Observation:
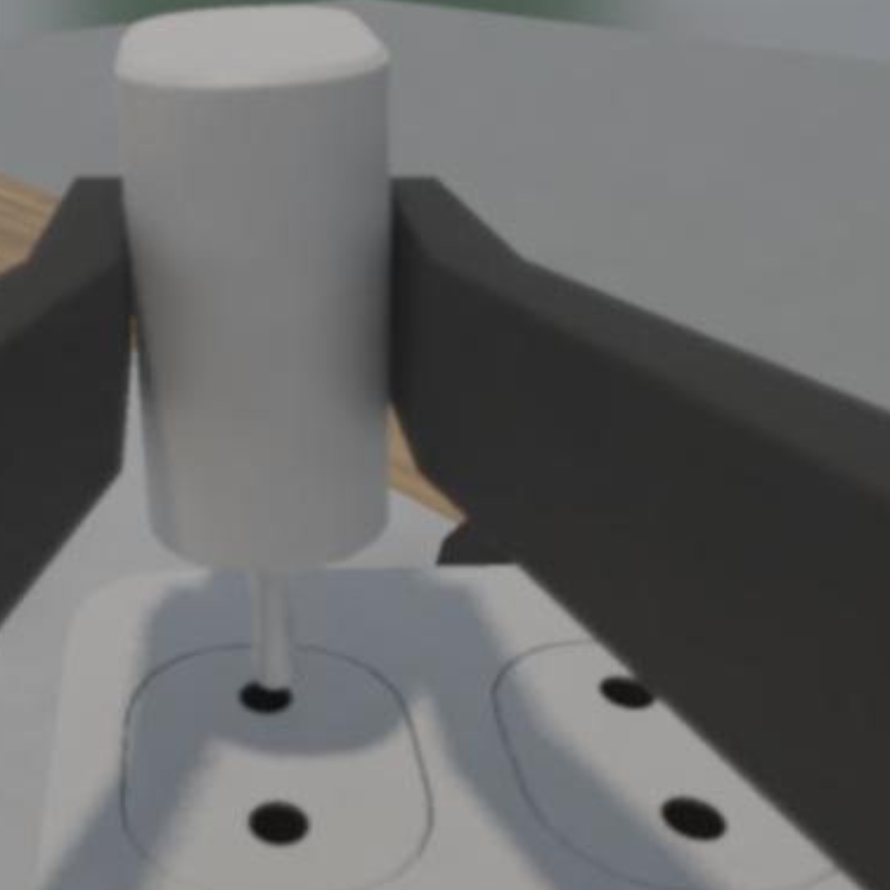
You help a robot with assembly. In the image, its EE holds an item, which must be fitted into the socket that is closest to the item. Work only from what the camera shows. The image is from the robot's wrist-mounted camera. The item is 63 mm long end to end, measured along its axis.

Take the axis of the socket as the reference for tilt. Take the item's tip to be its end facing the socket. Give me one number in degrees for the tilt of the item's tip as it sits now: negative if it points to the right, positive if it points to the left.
-2°
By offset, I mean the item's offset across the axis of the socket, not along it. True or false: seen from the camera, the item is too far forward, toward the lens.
False
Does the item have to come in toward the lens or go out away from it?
in
